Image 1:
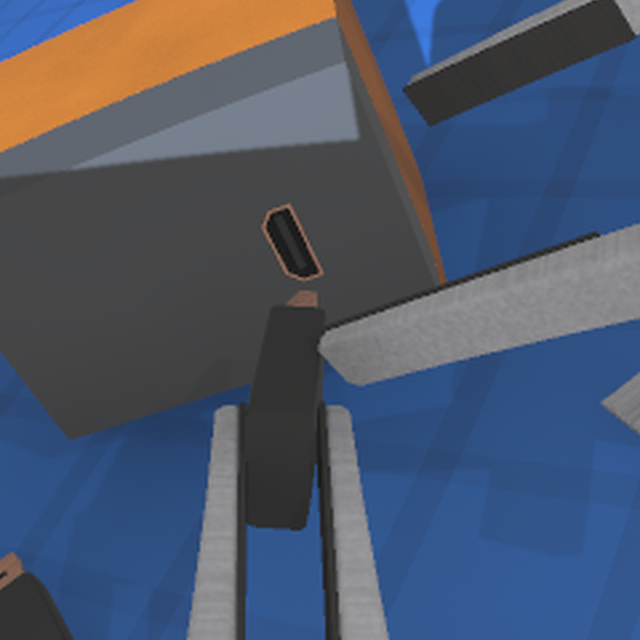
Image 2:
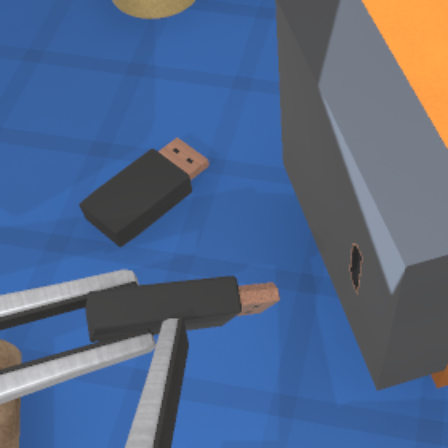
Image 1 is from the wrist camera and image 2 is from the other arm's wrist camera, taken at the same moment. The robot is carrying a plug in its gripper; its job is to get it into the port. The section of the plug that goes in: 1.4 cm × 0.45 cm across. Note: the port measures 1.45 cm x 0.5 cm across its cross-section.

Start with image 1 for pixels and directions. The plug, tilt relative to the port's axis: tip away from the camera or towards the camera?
away
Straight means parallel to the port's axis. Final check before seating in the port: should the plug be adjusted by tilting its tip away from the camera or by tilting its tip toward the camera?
It should be adjusted by tilting its tip 14° toward the camera.
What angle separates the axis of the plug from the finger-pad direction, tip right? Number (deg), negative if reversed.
6
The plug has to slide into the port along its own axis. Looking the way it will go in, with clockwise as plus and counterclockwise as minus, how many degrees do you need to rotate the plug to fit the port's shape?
-23°
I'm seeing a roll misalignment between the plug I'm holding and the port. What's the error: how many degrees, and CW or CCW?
23° CW
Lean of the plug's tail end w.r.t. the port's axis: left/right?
left
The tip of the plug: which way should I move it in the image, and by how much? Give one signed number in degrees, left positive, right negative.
6°
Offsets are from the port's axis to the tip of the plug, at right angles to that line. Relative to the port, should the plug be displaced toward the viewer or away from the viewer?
Toward the viewer
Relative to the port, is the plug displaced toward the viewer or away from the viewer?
Away from the viewer
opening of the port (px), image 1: (290, 245)
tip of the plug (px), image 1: (301, 332)
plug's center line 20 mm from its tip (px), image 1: (290, 397)
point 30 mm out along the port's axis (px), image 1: (296, 366)
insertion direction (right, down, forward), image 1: [0.00, -0.71, 0.70]
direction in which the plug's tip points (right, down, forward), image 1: [0.12, -0.51, 0.85]
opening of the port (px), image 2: (355, 266)
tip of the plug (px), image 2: (268, 297)
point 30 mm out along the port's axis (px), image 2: (225, 302)
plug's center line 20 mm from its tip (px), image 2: (179, 307)
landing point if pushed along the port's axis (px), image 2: (355, 272)
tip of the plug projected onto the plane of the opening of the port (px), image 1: (296, 253)
